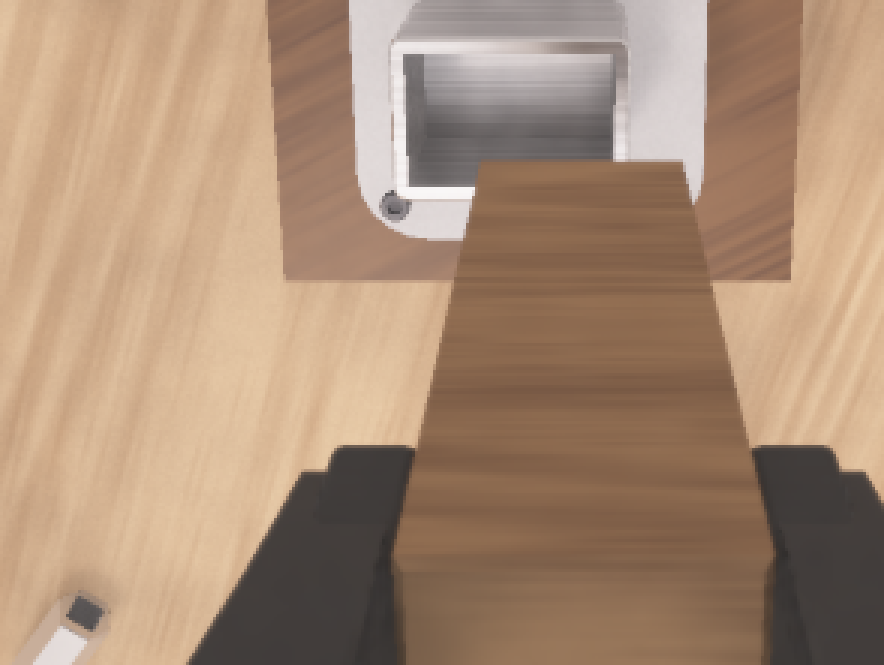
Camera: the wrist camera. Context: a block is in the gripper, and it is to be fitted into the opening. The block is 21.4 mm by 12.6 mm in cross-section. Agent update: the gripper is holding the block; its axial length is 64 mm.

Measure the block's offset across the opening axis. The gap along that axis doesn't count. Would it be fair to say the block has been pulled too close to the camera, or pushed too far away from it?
pushed

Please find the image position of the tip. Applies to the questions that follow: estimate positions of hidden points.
[581, 214]

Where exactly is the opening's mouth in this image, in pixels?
[510, 121]

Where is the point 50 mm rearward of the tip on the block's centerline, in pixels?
[582, 501]

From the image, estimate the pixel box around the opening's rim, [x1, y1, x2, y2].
[402, 53, 615, 186]

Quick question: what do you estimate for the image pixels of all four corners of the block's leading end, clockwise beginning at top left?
[486, 165], [676, 164], [674, 263], [488, 263]

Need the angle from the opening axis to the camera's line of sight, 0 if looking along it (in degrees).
19 deg

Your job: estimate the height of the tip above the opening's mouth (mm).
22.5 mm

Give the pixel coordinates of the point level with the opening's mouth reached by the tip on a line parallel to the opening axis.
[581, 144]

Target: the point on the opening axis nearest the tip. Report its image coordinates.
[498, 188]
